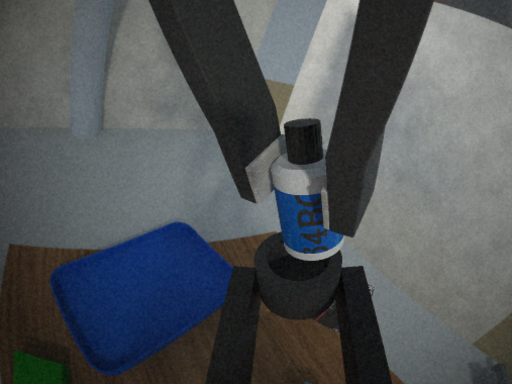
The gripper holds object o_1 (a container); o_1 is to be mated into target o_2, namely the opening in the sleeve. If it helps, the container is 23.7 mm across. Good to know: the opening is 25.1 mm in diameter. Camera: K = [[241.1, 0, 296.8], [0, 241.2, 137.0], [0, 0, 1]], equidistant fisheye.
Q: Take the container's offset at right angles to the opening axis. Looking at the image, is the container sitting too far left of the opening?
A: No
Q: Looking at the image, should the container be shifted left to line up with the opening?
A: Yes
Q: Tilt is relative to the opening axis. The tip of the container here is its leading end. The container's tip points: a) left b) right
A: b
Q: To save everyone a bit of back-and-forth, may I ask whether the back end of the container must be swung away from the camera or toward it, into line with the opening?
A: Toward
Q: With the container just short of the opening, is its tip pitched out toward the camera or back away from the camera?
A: Out toward the camera
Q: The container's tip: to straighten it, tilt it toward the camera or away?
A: Away, by 3°.
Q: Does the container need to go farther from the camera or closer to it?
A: Closer to the camera, by 3.0 mm.
